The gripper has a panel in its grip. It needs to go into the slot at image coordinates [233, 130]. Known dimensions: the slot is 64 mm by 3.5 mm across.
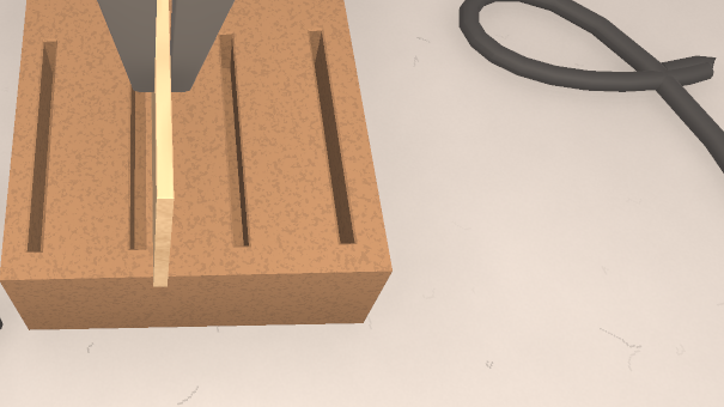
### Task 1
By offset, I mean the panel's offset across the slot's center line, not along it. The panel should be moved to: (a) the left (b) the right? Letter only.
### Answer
b
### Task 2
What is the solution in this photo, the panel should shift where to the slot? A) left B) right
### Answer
B
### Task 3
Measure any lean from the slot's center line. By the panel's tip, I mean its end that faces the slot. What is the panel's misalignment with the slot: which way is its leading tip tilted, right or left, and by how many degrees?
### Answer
Left, 4 degrees
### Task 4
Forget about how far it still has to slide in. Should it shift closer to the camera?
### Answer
No
